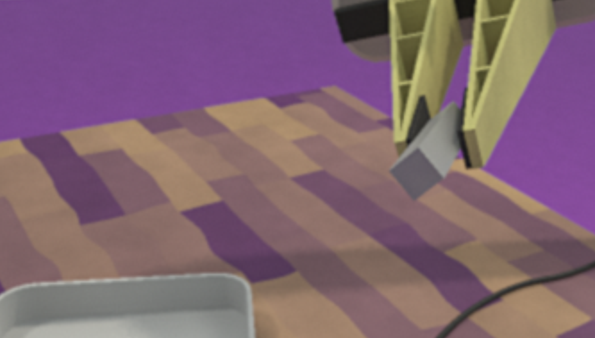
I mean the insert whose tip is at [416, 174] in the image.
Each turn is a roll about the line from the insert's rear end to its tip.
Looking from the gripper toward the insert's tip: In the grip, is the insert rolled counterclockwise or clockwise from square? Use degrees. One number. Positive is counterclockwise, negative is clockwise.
-28.6
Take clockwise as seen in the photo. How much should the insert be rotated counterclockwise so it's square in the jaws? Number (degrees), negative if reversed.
-28.6
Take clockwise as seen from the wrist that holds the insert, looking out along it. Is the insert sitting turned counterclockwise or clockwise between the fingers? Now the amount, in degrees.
28.6 degrees clockwise
